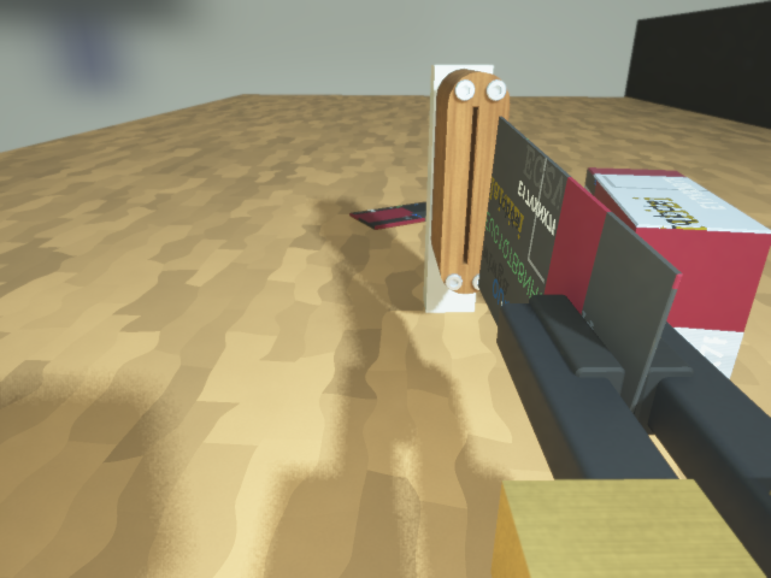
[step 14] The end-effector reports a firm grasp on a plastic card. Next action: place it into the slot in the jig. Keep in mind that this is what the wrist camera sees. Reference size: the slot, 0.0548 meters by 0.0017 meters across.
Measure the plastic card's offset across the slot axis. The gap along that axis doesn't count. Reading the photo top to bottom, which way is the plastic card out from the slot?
Toward the top

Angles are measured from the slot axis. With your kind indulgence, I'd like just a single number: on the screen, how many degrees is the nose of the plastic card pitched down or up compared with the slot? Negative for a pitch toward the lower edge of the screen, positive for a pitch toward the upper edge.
+8°

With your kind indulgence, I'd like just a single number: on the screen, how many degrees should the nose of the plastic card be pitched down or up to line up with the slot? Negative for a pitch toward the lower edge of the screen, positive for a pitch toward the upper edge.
-8°

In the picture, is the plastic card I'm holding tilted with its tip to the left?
Yes

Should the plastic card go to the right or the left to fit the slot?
It should go to the left.

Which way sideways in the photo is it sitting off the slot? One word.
right
